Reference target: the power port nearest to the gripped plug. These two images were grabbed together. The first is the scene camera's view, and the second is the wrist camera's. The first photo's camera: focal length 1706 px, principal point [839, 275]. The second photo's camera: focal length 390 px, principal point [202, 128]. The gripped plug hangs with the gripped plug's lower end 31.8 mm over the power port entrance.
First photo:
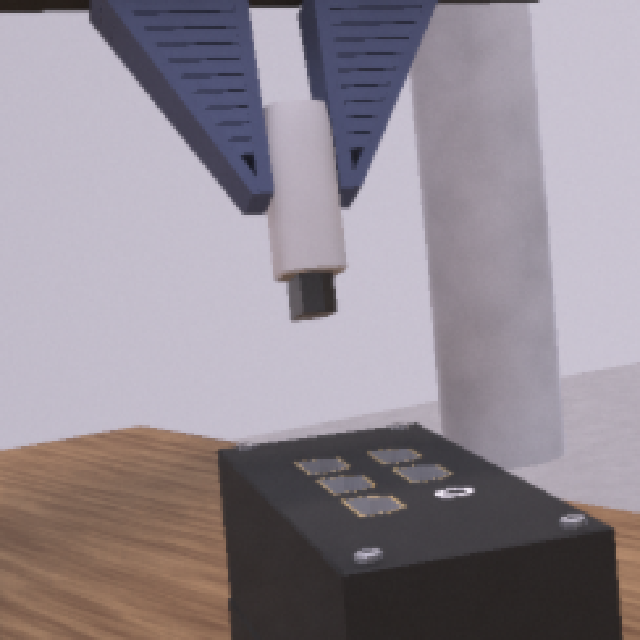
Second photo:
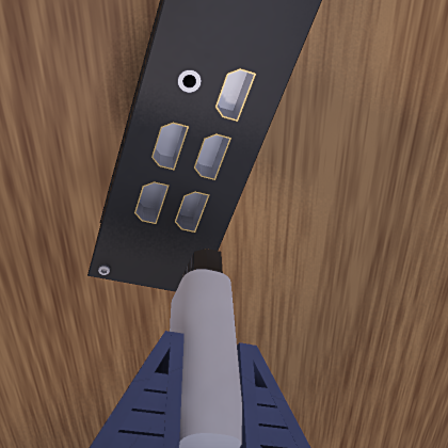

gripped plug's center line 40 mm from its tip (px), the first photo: [293, 125]
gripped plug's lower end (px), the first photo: [315, 316]
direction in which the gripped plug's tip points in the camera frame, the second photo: [-0.02, -0.54, 0.84]
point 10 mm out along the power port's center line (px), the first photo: [319, 418]
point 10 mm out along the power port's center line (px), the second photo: [192, 228]
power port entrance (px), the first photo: [323, 465]
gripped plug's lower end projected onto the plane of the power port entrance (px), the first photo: [328, 468]
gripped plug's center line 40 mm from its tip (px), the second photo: [202, 432]
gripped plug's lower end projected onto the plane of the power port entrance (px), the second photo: [193, 203]

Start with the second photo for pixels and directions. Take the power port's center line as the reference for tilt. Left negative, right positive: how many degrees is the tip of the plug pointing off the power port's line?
4°

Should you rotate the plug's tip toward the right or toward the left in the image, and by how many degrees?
Toward the left, 4°

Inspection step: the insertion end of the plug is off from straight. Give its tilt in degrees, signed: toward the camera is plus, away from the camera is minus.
9°

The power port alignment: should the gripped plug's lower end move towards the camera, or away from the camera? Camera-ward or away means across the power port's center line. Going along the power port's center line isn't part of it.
away

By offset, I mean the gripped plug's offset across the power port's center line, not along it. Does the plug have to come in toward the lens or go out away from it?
out
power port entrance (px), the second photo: [190, 211]
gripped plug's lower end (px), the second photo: [200, 265]
